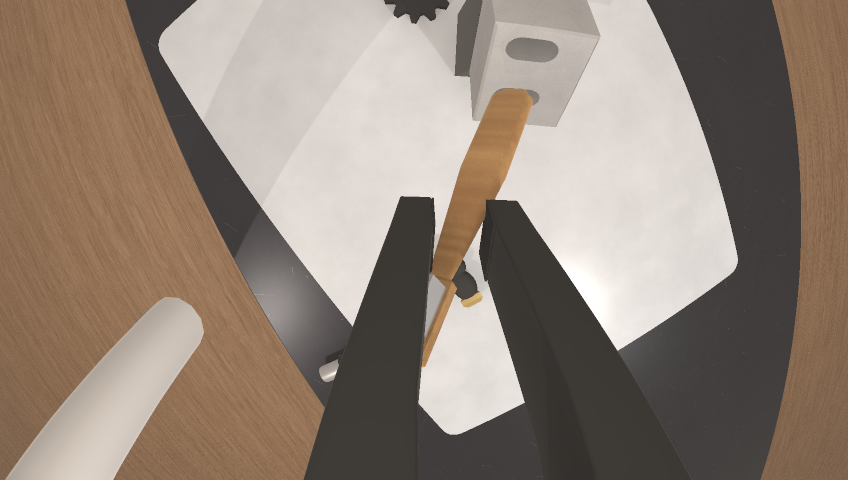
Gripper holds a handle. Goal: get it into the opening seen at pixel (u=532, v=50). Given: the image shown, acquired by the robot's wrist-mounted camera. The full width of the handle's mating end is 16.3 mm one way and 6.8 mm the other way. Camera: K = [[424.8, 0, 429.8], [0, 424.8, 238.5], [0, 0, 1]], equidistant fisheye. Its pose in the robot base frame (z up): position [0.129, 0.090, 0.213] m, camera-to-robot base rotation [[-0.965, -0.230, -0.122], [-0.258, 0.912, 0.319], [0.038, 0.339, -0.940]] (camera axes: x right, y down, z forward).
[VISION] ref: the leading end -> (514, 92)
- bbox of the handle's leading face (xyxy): [502, 88, 527, 96]
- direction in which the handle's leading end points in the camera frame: [0.37, -0.86, 0.36]
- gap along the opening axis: 28.0 mm
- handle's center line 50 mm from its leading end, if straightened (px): (528, 213)
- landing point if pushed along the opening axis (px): (507, 42)
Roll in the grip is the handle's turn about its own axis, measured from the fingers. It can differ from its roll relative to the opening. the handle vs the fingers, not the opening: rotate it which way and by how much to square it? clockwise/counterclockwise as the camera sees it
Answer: clockwise, 30°
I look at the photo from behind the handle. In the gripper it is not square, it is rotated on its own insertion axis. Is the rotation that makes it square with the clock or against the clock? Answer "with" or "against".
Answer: with
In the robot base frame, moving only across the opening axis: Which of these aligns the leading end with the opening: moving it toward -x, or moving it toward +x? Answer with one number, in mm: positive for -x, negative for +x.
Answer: 11.4
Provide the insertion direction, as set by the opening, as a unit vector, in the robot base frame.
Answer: [0.16, -0.73, -0.66]
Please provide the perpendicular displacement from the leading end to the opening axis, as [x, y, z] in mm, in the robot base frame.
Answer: [-11.4, -0.7, -1.9]
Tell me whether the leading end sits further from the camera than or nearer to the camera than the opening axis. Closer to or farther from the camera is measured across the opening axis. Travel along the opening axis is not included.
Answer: nearer
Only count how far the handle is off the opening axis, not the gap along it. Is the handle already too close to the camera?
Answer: Yes
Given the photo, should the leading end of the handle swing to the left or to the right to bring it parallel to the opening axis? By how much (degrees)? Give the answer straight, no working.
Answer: left, 20 deg
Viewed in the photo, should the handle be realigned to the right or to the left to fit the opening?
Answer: Right
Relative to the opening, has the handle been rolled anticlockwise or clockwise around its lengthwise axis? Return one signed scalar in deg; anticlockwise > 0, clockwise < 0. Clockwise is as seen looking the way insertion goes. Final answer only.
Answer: 29
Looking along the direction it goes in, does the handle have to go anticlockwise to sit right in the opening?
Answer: No
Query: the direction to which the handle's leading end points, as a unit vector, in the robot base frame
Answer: [-0.21, -0.76, -0.61]
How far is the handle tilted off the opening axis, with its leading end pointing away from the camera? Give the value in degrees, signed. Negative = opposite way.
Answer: 7
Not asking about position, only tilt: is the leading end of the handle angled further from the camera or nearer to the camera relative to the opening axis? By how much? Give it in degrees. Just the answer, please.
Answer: further, 7 deg
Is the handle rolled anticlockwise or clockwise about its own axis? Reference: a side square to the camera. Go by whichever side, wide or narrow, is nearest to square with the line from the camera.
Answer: anticlockwise
